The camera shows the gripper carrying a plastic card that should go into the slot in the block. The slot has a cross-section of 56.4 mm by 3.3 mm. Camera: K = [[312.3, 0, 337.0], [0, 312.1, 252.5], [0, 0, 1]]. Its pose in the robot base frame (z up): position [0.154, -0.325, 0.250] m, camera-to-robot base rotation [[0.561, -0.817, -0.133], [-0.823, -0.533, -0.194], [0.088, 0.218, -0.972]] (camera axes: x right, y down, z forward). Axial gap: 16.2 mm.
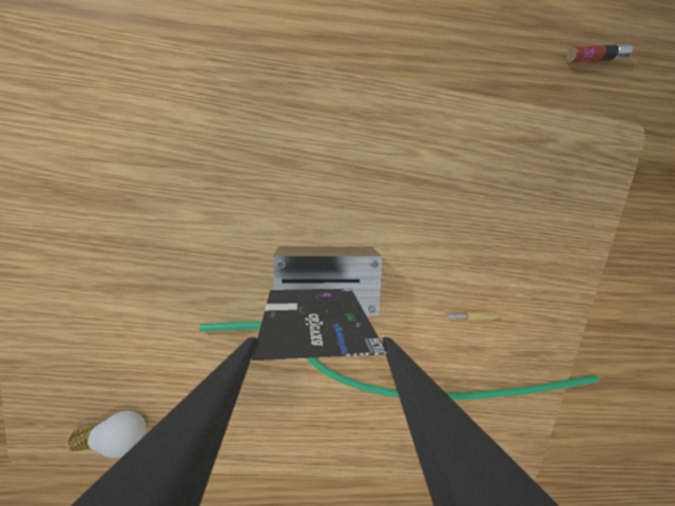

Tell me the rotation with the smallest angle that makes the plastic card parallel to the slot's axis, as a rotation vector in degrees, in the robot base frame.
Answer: [-1, -2, 0]
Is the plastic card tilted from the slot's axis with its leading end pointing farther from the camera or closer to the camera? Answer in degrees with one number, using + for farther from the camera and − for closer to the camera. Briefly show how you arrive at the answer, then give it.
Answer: If it were straight, the plastic card would be seen about 19° from end-on
It's seen about 18° from end-on
Its back end leans 19 - 18 = 1° closer to the camera, so its leading end points farther from the camera
=> 1
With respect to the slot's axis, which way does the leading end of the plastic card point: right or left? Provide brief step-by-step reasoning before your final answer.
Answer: Leading end at (311, 289)
50 mm back along its center line: (315, 320)
If it were straight, that would be at (311, 322)
The difference has a component of 4.2 px right
At about 1.97 px/mm, that's 4.2 / 1.97 = 2.1 mm
Its back end leans asin(2.1 / 50) = 2° that way, so its leading end points left
=> left
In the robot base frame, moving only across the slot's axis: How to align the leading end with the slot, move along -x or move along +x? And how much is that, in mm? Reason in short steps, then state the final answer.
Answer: Move right ≈ 7.2 mm, along [0.60, -0.80, 0.00]
Move farther from the camera ≈ -0.2 mm, along [-0.80, -0.60, 0.00]
x: 7.2 × 0.6 + -0.2 × -0.8 = 4.5 mm
=> +x, 4.5 mm
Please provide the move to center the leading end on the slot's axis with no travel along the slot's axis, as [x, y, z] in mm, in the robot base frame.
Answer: [4.5, -5.6, 0.0]
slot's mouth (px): (321, 281)
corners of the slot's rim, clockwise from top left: (281, 279), (360, 278), (359, 283), (281, 283)
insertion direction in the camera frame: [-0.09, -0.22, 0.97]
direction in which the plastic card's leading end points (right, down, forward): [-0.13, -0.20, 0.97]
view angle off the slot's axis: 18°
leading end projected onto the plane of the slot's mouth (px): (311, 282)
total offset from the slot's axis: 7.2 mm
